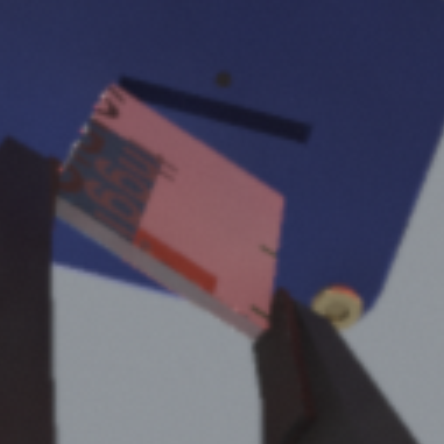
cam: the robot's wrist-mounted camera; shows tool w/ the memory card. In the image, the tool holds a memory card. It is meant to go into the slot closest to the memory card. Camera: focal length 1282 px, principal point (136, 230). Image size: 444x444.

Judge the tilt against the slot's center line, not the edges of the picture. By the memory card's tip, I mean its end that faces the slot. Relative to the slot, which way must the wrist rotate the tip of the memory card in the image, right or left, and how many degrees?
Left, 5 degrees
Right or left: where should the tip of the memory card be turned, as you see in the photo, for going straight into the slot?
left
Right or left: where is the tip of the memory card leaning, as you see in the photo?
right
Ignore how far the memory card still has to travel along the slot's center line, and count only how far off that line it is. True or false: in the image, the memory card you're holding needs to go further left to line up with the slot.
False
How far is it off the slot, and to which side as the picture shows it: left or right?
2.3 mm to the left
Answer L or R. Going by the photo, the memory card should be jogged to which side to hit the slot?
R
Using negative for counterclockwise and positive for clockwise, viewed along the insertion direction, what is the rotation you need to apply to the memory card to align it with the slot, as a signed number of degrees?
-18°
